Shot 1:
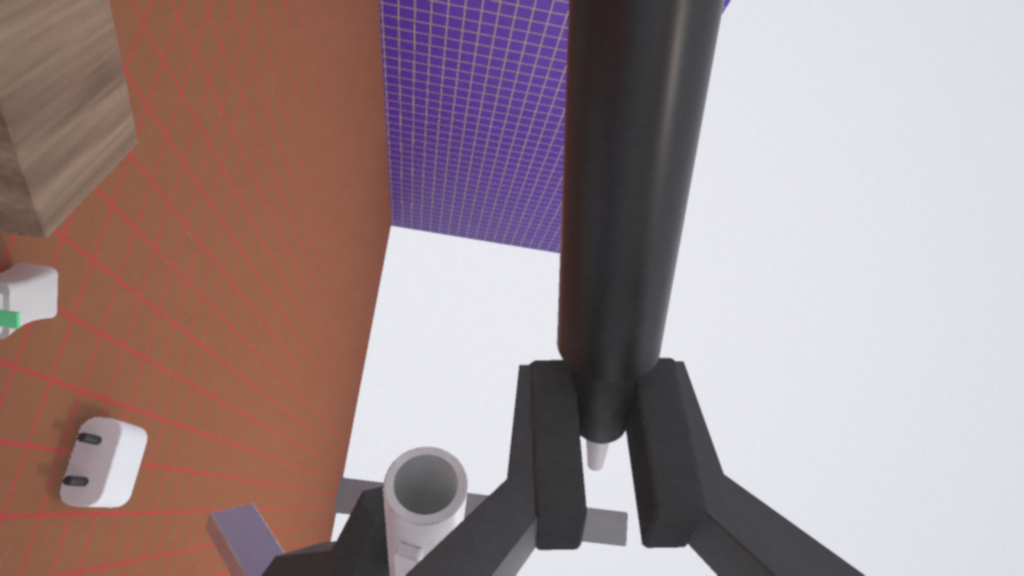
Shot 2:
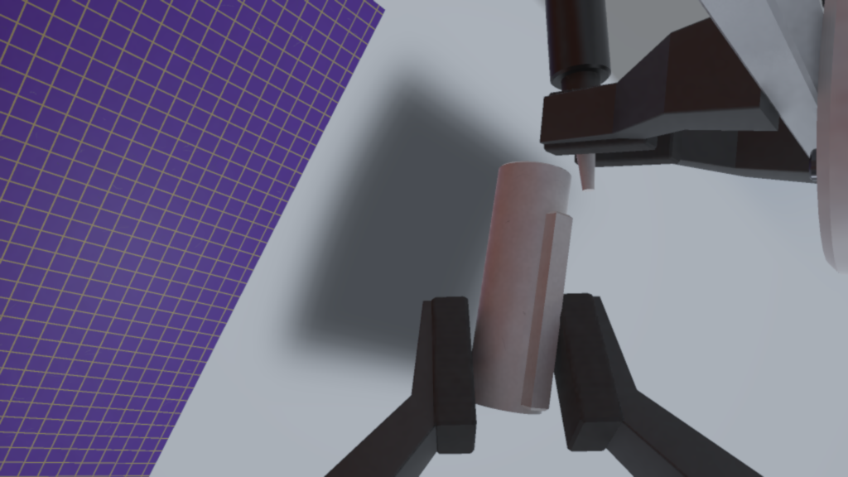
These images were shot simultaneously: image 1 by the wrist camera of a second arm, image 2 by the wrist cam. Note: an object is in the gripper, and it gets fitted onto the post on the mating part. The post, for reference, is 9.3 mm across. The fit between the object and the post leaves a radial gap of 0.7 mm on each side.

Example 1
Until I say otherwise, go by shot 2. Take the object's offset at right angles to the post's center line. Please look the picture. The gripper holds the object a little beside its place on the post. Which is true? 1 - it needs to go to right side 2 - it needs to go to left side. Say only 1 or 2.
1
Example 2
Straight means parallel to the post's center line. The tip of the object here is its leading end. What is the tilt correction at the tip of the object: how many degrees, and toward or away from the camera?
3° toward the camera
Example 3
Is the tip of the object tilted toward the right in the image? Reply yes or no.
yes
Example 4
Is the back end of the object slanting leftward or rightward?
It slants leftward.
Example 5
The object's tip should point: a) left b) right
a
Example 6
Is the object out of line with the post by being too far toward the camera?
Yes
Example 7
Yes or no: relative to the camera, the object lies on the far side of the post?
No
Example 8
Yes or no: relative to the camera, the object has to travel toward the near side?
No
